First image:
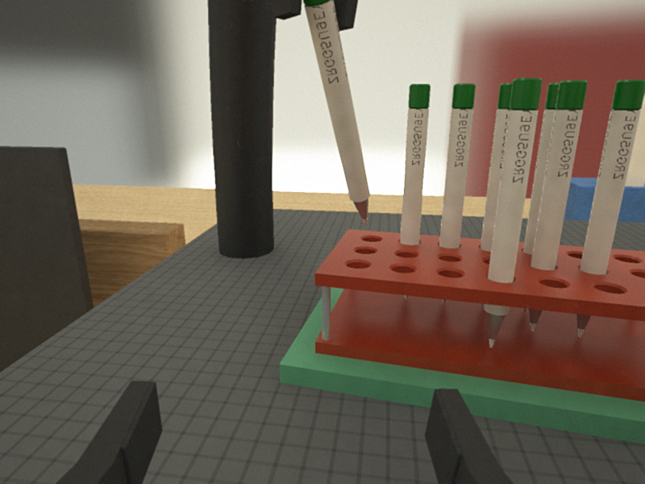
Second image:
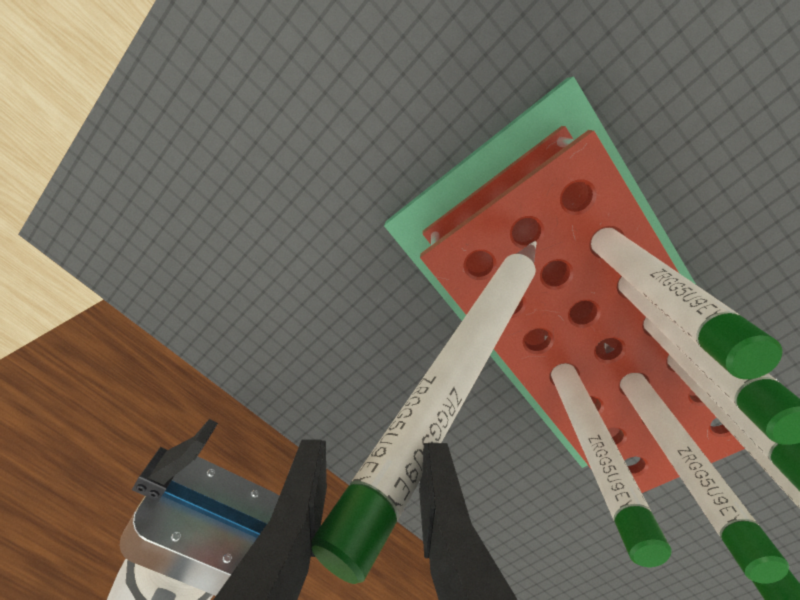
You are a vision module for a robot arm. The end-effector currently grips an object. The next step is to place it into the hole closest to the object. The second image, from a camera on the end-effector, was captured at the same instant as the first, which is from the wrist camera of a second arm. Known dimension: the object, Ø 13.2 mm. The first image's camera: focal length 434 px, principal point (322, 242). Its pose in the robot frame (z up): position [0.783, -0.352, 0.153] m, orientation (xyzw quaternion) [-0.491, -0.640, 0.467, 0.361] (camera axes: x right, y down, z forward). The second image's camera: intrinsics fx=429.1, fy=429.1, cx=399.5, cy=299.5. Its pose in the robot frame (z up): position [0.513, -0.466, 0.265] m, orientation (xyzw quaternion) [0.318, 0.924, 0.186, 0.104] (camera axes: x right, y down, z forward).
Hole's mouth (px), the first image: (365, 250)
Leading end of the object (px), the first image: (366, 224)
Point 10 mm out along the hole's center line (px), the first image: (365, 235)
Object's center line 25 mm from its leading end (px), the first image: (359, 194)
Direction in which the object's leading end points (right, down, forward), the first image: [0.23, 0.72, 0.66]
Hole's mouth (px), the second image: (527, 232)
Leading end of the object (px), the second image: (534, 242)
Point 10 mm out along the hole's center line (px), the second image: (531, 238)
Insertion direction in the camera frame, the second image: [0.07, -0.41, 0.91]
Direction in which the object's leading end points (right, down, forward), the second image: [0.49, -0.53, 0.70]
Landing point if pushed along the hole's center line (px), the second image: (527, 232)
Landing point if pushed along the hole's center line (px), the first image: (365, 250)

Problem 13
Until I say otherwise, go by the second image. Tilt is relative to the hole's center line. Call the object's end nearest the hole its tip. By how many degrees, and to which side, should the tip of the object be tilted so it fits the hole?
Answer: 25° to the left

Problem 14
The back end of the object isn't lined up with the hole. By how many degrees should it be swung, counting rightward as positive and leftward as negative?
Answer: +25°

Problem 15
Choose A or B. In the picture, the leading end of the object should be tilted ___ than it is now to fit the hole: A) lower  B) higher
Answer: A

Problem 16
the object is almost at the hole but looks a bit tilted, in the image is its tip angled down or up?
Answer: its tip is angled up.

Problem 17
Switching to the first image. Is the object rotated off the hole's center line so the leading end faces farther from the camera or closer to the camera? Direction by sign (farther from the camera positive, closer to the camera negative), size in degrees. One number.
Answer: 26

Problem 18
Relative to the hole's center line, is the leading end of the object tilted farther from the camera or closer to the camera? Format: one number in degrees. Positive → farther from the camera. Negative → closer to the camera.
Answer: 26
